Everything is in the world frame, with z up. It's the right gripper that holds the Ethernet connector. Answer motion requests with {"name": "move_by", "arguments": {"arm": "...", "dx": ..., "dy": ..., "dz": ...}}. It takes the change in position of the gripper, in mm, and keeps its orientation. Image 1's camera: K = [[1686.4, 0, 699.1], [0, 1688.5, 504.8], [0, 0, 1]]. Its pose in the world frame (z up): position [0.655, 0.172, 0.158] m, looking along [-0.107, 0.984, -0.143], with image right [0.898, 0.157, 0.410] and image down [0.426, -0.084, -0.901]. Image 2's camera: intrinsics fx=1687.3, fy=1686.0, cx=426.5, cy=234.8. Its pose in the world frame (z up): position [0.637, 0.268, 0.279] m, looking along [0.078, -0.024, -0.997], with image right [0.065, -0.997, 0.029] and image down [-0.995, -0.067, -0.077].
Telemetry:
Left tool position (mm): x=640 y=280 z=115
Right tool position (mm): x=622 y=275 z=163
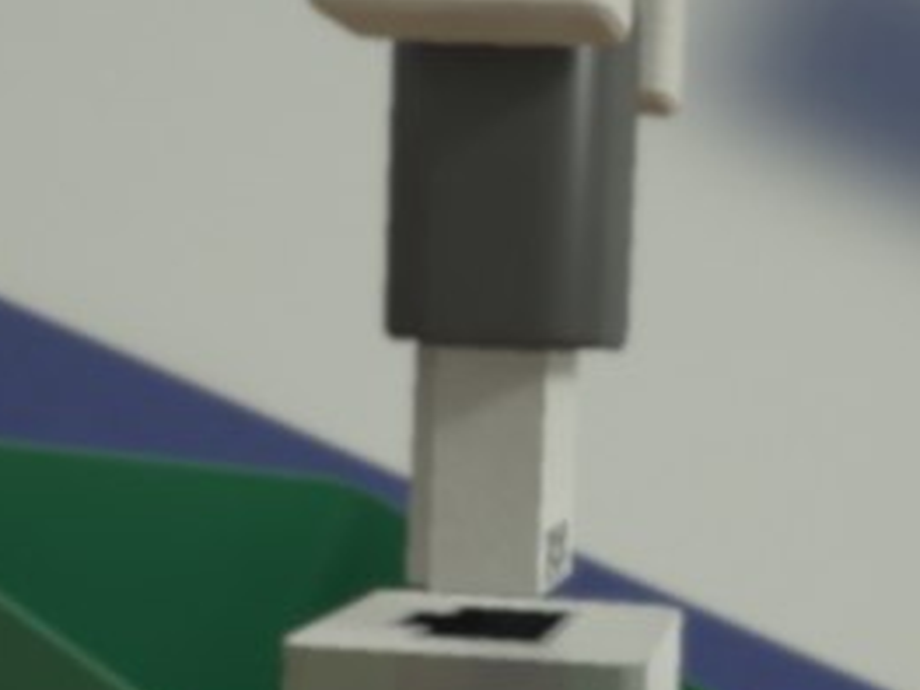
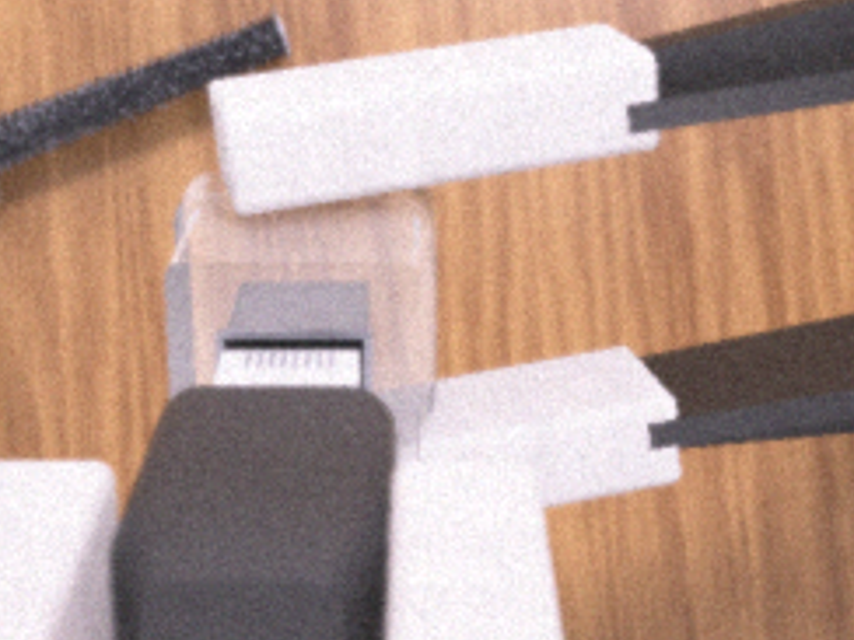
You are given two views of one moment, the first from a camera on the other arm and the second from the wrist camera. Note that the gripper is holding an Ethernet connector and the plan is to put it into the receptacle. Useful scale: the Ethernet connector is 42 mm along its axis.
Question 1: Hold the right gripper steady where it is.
{"name": "move_by", "arguments": {"arm": "right", "dx": 0, "dy": 0, "dz": 0}}
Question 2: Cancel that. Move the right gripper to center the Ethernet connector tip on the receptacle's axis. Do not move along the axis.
{"name": "move_by", "arguments": {"arm": "right", "dx": 0, "dy": 0, "dz": 0}}
